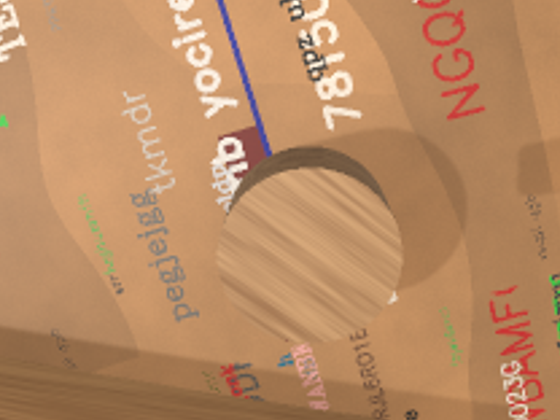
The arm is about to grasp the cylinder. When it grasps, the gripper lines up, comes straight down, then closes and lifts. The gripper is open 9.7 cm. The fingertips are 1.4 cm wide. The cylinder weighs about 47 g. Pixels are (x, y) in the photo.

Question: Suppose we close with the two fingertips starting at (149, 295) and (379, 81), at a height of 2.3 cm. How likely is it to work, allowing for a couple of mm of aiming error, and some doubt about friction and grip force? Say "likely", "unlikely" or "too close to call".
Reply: too close to call
